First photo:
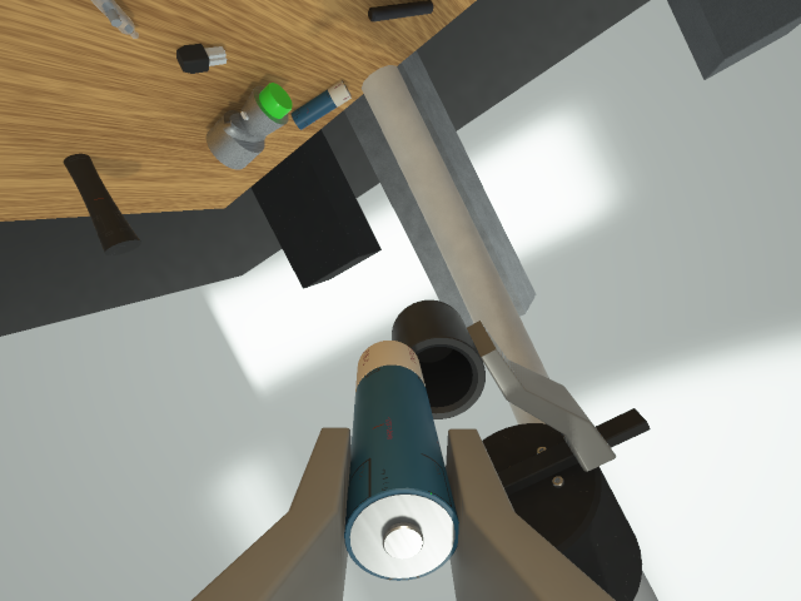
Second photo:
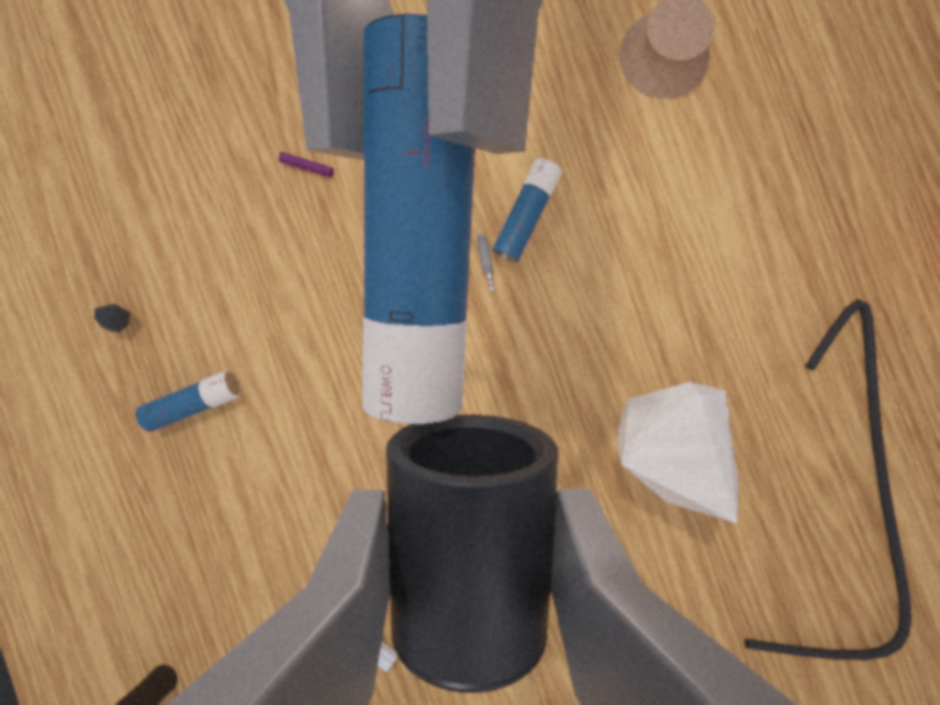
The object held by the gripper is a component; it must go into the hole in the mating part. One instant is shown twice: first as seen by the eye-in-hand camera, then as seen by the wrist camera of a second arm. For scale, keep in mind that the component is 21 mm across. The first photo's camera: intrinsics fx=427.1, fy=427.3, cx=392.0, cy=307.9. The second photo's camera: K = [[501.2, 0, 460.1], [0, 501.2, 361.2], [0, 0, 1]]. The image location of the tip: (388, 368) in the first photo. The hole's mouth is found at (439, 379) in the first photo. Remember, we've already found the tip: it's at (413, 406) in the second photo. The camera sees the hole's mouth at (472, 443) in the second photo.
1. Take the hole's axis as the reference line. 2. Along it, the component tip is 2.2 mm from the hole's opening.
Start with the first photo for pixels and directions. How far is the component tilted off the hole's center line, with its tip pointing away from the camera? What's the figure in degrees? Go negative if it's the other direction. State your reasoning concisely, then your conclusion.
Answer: Tip at (388, 368)
50 mm back along its center line: (396, 465)
If it were straight, that would be at (389, 470)
The difference has a component of 3.5 px nearer to the camera
At about 3.69 px/mm, that's 3.5 / 3.69 = 0.9 mm
Its rear end leans asin(0.9 / 50) = 1° that way, so its tip points further from the camera
So: 1
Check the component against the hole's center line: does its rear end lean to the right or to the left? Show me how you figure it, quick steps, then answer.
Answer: Tip at (388, 368)
50 mm back along its center line: (396, 465)
If it were straight, that would be at (389, 470)
The difference has a component of 7.6 px to the right
At about 4.44 px/mm, that's 7.6 / 4.44 = 1.7 mm
Its rear end leans asin(1.7 / 50) = 2° that way, so its tip points to the left
So: right
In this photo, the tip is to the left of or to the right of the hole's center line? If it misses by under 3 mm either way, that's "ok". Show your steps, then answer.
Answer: Tip at (388, 368), hole at (439, 379)
Gap along the axis ≈ 2.2 mm
Pushed straight in, it lands at (388, 365)
Its miss has a component of 48.5 px to the left
Scale that way ≈ 2.92 px/mm
Offset = 48.5 / 2.92 = 16.6 mm
So: left
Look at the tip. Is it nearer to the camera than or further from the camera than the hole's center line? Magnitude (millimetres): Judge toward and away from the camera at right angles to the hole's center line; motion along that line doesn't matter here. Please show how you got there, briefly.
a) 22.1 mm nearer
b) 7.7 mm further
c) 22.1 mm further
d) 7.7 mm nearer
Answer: The first photo: tip at (388, 368), hole at (439, 379)
The second photo: tip at (413, 406), hole at (472, 443)
Let g be the gap along the axis, d the offset away from the first photo's camera, and s the offset to the right in the first photo
s ≈ -16.6 mm
In the first photo it looks -7.3 mm out along the axis: 0.48 g + 0.87 d + 0.1 s = -7.3
In the second photo it looks 7.3 mm out along the axis: 0.92 g - 0.37 d - 0.15 s = 7.3
Solving: g = 2.1 mm, d = -7.7 mm
So: d
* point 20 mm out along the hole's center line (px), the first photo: (447, 411)
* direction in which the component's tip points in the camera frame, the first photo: [-0.04, -0.30, 0.95]
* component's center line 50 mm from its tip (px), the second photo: (419, 156)
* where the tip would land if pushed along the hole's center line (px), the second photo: (413, 416)
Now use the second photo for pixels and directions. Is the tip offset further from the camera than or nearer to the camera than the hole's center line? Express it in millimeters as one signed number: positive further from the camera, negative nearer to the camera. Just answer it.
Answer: 14.1
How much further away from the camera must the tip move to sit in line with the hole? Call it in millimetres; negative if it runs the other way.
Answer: -14.1
